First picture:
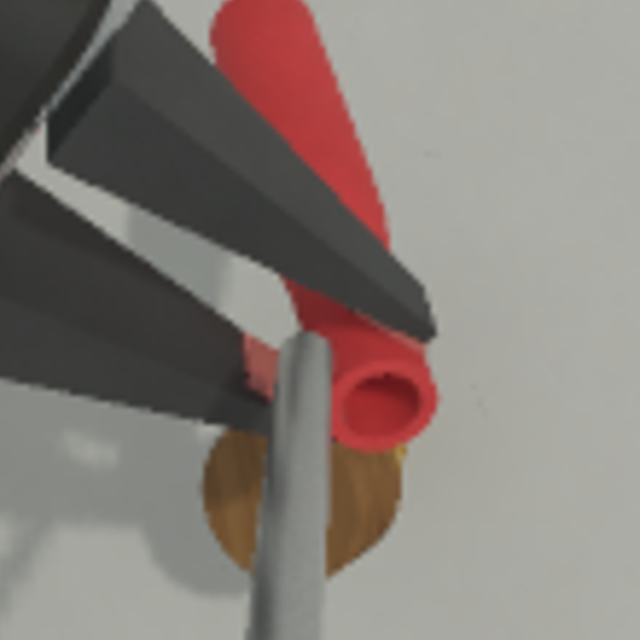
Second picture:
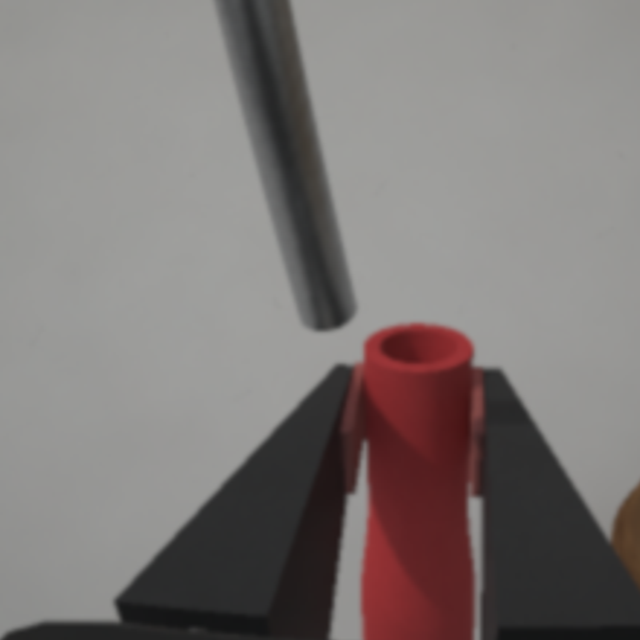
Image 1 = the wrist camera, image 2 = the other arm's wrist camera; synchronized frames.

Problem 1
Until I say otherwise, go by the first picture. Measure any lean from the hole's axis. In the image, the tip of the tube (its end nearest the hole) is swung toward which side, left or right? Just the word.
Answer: right
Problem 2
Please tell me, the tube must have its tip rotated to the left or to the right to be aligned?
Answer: To the left.
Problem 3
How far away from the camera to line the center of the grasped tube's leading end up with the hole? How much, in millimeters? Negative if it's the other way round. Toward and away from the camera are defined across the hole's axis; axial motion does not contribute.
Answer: 29.3
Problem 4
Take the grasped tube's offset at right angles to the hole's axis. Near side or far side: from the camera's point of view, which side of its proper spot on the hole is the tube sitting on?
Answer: Near side
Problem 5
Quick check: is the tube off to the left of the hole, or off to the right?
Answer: It's off to the left.
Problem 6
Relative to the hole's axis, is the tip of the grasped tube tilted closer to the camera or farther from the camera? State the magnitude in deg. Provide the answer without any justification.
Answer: 19° farther
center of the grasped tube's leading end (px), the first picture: (305, 357)
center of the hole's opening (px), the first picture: (381, 406)
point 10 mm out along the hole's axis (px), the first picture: (393, 445)
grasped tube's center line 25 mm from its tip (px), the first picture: (300, 424)
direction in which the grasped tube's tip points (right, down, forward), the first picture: [-0.02, -0.46, 0.89]
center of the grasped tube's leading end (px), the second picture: (328, 310)
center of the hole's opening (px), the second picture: (418, 346)
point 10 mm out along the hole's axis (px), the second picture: (418, 292)
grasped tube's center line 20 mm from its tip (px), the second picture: (296, 189)
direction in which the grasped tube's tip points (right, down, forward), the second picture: [0.10, 0.75, 0.66]
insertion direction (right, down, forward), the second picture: [-0.02, 0.93, 0.38]
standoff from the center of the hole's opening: 18.9 mm
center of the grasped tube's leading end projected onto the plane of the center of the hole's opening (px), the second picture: (333, 431)
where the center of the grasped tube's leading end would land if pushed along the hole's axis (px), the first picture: (285, 283)
